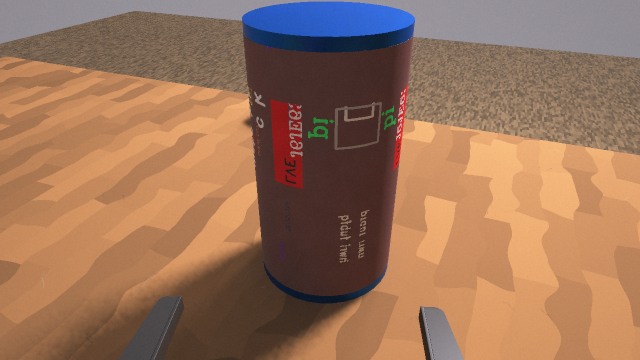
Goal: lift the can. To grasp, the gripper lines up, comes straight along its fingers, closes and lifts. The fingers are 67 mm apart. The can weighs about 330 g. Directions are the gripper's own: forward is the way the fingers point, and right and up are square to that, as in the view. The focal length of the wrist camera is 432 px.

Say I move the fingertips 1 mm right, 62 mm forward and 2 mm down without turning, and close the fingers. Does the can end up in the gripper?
No

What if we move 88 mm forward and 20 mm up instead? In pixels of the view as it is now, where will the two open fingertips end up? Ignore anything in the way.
(240, 114) and (395, 117)

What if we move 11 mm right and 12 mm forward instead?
(229, 274) and (449, 282)
